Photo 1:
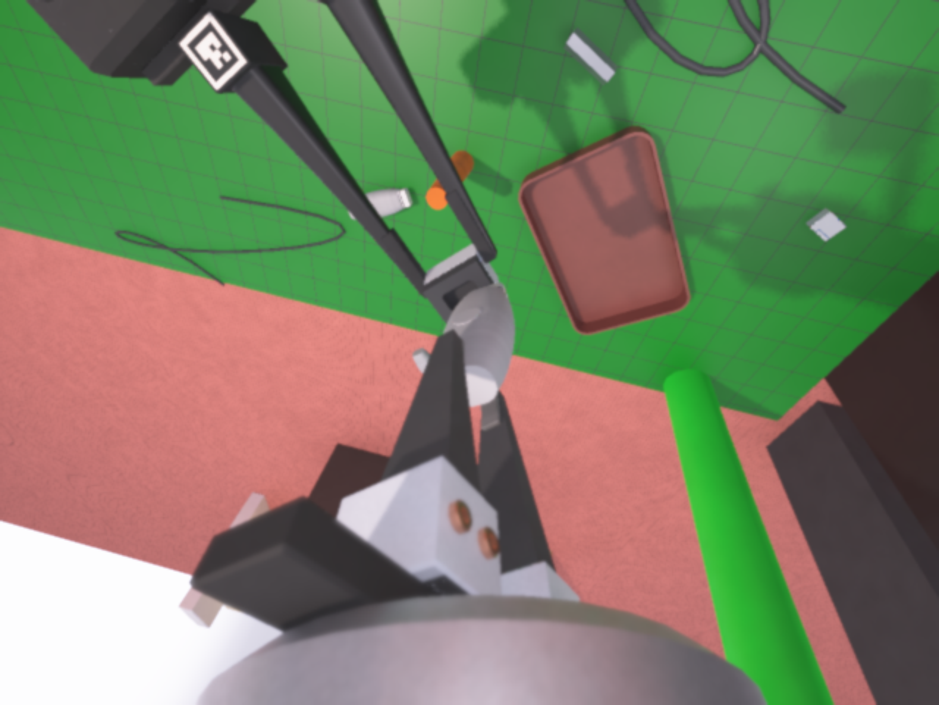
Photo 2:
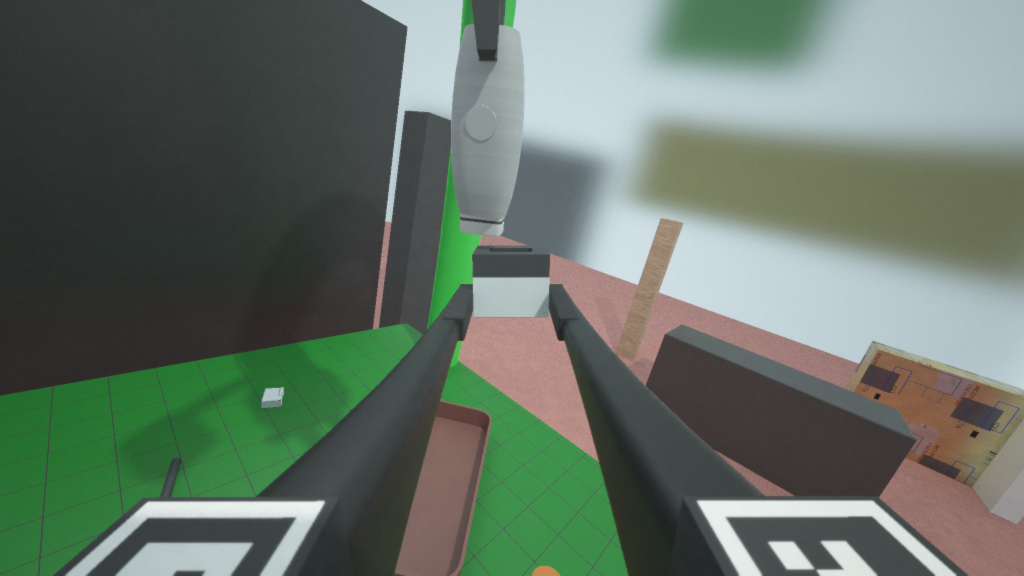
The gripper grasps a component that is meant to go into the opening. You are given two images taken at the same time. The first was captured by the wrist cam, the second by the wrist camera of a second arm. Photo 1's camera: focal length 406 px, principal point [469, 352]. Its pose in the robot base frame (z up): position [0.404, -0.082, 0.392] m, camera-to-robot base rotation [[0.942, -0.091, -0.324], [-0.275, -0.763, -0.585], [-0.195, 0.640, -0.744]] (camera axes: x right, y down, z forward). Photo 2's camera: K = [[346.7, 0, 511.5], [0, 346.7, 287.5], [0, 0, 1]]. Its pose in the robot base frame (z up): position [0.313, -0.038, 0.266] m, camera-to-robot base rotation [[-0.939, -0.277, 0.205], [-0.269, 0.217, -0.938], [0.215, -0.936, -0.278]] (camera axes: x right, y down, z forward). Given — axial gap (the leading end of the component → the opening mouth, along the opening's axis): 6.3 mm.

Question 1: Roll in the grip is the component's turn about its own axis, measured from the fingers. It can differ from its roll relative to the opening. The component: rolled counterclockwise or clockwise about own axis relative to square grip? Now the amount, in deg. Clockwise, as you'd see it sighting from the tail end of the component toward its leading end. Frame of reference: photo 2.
Clockwise, 8°
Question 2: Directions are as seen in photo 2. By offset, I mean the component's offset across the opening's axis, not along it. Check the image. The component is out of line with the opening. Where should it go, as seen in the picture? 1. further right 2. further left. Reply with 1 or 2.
1
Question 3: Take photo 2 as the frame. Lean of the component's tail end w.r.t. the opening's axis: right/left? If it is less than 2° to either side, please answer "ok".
Right
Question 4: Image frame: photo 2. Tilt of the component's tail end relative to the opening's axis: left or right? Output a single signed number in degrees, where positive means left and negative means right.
-5
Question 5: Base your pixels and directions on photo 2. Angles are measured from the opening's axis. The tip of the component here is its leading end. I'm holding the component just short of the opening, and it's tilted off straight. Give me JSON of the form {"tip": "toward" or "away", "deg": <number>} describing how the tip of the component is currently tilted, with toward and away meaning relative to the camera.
{"tip": "away", "deg": 7}
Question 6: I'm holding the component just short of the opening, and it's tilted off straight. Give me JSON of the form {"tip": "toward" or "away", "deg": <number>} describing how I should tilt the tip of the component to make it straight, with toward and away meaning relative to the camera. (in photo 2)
{"tip": "toward", "deg": 7}
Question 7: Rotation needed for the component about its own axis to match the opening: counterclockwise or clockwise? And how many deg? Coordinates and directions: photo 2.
Counterclockwise, 9°
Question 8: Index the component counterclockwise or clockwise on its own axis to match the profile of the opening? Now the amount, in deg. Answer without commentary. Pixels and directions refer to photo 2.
Counterclockwise, 9°
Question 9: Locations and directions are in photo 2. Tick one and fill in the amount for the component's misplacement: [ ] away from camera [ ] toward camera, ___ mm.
Away from camera, 3.8 mm
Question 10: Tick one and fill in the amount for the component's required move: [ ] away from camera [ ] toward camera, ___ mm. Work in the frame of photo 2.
Toward camera, 3.8 mm
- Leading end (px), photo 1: [488, 296]
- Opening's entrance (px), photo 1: [461, 296]
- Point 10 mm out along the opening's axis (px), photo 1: [461, 306]
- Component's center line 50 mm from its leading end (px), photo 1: [473, 358]
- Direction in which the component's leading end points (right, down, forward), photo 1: [0.14, -0.53, 0.84]
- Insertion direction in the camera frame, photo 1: [0.00, -0.57, 0.82]
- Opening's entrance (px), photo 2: [511, 249]
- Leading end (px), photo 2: [481, 232]
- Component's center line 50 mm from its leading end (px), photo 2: [489, 87]
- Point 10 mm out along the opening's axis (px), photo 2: [511, 223]
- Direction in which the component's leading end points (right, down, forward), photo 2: [-0.09, 0.92, 0.37]
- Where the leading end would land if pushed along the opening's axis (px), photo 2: [482, 248]
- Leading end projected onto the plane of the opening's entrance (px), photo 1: [487, 289]
